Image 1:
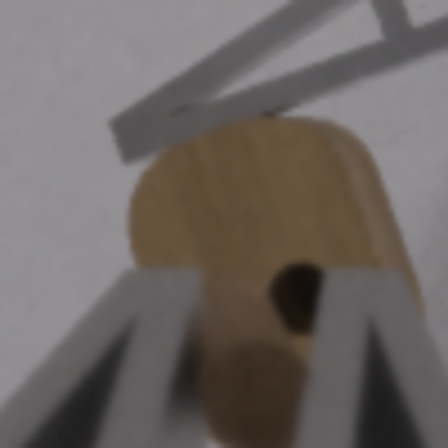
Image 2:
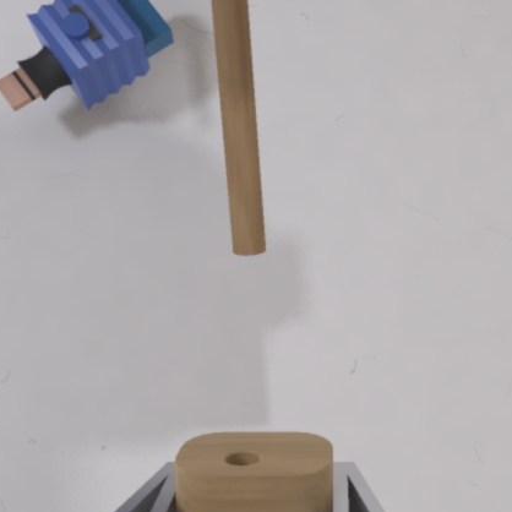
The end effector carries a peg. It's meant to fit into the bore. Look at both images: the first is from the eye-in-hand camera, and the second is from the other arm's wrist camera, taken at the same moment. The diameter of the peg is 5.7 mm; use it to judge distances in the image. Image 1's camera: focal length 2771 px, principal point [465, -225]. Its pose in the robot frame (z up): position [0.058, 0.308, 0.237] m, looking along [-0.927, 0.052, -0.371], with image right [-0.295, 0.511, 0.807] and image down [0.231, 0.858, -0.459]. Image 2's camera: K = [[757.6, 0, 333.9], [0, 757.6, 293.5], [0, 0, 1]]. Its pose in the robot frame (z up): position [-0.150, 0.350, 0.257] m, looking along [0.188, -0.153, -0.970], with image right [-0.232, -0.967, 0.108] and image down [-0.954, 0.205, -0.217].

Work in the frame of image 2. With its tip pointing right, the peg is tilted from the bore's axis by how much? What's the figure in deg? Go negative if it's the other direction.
+3
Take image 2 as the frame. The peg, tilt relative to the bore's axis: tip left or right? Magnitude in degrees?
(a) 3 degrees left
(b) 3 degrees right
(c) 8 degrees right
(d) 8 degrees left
b
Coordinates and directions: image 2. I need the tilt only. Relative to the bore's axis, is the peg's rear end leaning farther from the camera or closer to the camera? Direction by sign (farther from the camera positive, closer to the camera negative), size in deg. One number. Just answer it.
-7
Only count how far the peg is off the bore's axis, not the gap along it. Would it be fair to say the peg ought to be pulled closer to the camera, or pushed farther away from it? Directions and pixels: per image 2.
pulled
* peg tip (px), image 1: [231, 313]
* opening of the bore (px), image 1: [301, 298]
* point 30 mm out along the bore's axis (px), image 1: [268, 323]
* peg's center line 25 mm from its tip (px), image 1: [239, 338]
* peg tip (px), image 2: [249, 251]
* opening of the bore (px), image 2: [242, 457]
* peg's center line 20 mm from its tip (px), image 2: [240, 133]
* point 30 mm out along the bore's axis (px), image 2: [238, 294]
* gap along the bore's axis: 37.3 mm
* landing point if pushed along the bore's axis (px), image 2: [254, 454]
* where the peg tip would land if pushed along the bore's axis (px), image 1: [277, 283]
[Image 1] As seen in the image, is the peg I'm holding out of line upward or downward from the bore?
upward
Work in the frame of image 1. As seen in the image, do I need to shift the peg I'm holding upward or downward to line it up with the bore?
downward
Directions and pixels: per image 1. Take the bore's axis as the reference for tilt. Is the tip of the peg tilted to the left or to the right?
The tip is tilted to the left.
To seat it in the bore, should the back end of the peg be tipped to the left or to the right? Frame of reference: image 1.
left
